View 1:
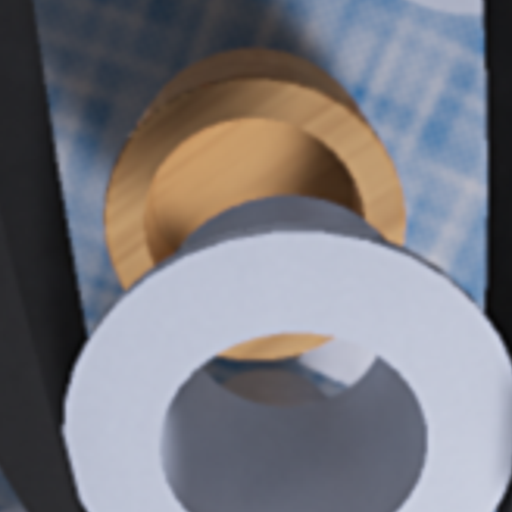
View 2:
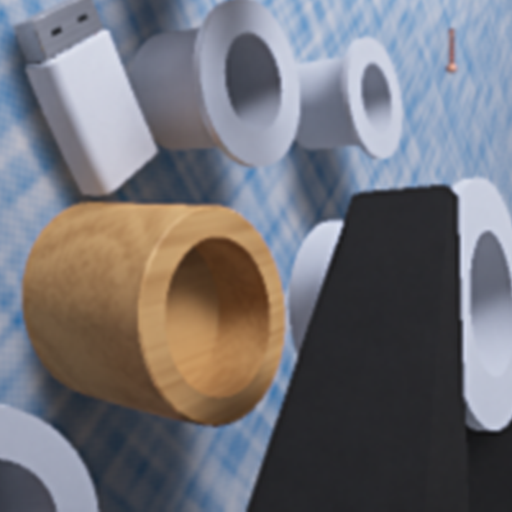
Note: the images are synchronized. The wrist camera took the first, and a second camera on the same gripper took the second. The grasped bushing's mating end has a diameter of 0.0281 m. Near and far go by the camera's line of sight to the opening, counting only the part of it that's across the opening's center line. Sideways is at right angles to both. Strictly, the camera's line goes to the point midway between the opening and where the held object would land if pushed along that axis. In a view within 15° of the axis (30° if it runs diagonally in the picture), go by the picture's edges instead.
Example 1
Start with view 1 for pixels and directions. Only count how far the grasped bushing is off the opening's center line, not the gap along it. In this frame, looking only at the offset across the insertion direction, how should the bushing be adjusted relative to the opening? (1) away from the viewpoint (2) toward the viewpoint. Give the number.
2
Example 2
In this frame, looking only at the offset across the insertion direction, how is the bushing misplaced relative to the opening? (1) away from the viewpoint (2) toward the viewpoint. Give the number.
1
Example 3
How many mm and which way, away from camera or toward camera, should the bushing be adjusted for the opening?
2.1 mm toward the camera.
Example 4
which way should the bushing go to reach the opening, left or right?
left
